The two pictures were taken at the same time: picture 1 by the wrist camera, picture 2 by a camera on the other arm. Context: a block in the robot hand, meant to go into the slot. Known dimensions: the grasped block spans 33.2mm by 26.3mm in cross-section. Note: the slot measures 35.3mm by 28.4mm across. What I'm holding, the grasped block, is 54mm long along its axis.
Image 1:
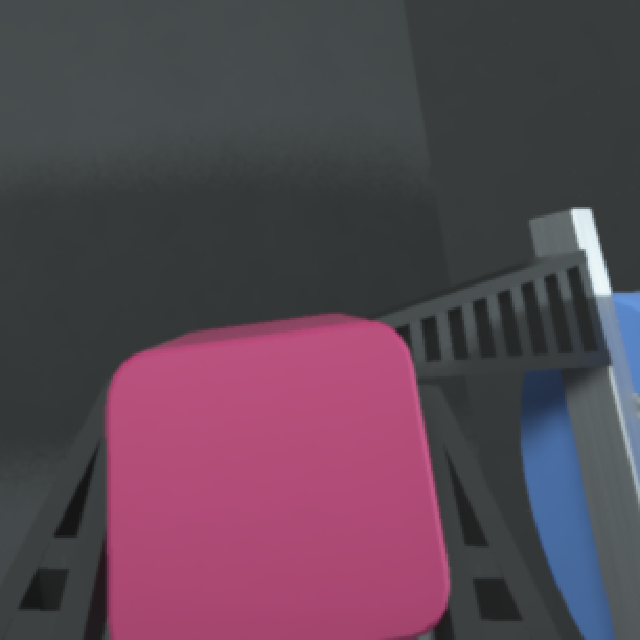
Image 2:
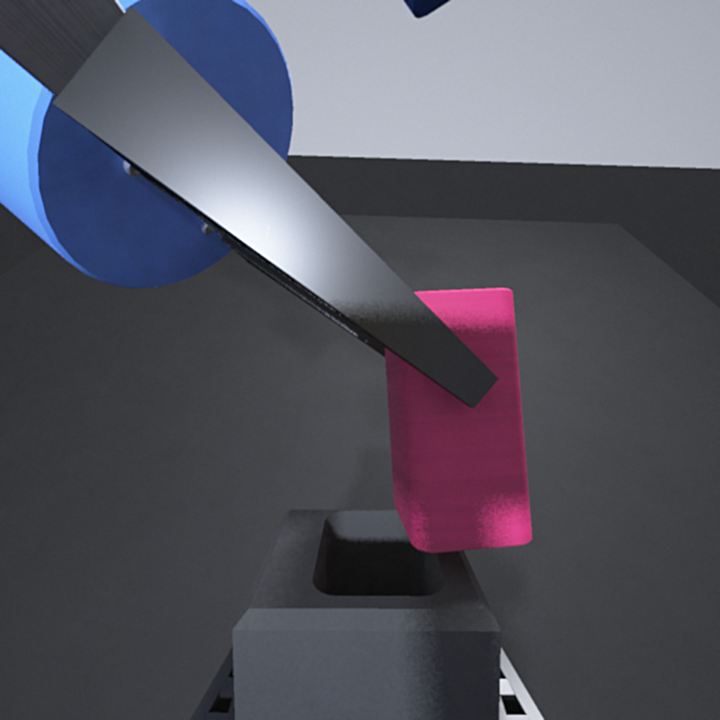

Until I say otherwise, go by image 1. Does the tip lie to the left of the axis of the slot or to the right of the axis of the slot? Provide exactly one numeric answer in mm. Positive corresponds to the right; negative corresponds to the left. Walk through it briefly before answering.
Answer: Tip at [271, 414], slot at [280, 560]
Gap along the axis ≈ 6.1 mm
Pushed straight in, it lands at [267, 412]
Its miss has a component of 12.3 px to the left
Scale that way ≈ 6.04 px/mm
Offset = 12.3 / 6.04 = 2.0 mm
=> -2.0
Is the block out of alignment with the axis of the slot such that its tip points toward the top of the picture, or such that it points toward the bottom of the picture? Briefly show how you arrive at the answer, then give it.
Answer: Tip at [271, 414]
50 mm back along its center line: [270, 477]
If it were straight, that would be at [322, 443]
The difference has a component of 33.7 px toward the bottom of the picture
At about 11.64 px/mm, that's 33.7 / 11.64 = 2.9 mm
Its tail end leans asin(2.9 / 50) = 3° that way, so its tip points toward the top of the picture
=> Up
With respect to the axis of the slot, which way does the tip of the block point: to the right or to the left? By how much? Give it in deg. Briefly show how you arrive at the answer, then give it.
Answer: Tip at [271, 414]
50 mm back along its center line: [270, 477]
If it were straight, that would be at [322, 443]
The difference has a component of 52.0 px to the left
At about 9.23 px/mm, that's 52.0 / 9.23 = 5.6 mm
Its tail end leans asin(5.6 / 50) = 6° that way, so its tip points to the right
=> Right, 6°
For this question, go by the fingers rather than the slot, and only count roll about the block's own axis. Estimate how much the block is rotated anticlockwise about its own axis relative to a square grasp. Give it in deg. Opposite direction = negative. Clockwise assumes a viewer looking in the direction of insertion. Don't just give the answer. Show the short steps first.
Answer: Across its tip, its midline runs from [173, 428] to [368, 400]
Square in the fingers, that would run from [174, 412] to [369, 416]
So it's rolled about 8° anticlockwise
=> 8
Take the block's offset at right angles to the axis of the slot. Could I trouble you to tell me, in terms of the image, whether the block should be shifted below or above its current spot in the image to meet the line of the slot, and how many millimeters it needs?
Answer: Below, 19.3 mm
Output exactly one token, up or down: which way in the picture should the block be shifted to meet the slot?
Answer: down
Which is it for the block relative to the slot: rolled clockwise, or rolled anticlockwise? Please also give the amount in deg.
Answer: Anticlockwise, 4°
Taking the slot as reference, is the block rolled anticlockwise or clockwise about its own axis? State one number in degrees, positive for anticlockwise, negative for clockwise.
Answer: 4
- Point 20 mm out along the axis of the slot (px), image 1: [297, 594]
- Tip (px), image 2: [453, 519]
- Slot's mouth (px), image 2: [376, 545]
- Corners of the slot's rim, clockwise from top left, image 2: [326, 511], [422, 511], [450, 596], [308, 595]
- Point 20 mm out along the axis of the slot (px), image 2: [376, 466]
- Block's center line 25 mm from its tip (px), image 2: [446, 418]
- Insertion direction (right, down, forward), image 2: [0.01, 1.00, 0.07]
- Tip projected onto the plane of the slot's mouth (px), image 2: [453, 542]
